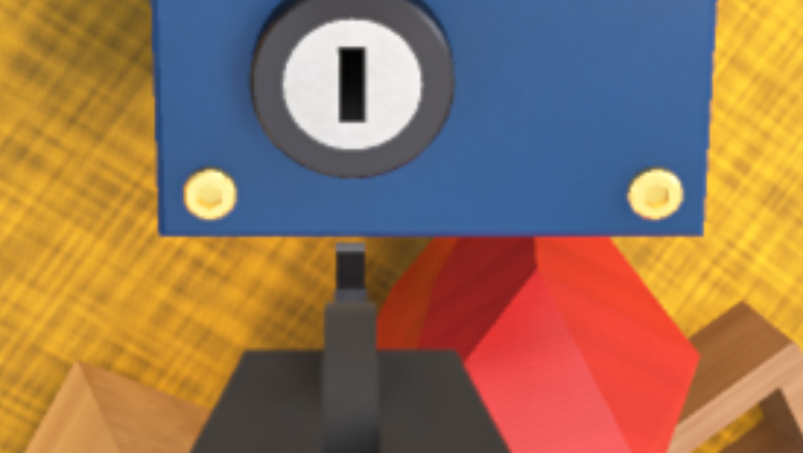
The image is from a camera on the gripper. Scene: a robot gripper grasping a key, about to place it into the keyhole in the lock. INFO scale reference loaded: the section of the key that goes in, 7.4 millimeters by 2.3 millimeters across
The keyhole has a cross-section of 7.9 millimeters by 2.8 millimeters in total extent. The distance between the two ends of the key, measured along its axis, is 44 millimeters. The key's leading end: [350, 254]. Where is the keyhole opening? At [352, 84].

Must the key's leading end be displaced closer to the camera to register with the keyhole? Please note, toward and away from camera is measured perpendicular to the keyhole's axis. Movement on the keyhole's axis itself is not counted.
Yes
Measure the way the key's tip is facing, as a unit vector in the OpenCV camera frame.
[0.00, -0.28, 0.96]
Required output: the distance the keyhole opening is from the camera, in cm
17.7 cm
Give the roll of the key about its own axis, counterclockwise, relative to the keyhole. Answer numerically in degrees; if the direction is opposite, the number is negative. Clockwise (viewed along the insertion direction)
0.0
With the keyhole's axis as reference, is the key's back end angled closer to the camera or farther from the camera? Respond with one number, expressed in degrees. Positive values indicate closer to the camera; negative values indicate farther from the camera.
0.0
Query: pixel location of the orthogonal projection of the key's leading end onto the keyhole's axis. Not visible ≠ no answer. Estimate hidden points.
[352, 216]
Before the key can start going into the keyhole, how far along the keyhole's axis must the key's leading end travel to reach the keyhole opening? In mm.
30 mm
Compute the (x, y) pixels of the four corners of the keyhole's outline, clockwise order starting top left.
[337, 46], [366, 46], [366, 122], [338, 122]
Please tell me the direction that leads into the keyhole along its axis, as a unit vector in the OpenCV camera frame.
[0.00, -0.28, 0.96]
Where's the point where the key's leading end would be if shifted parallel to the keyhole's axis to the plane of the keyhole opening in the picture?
[350, 117]
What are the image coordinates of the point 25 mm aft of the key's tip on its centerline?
[350, 415]
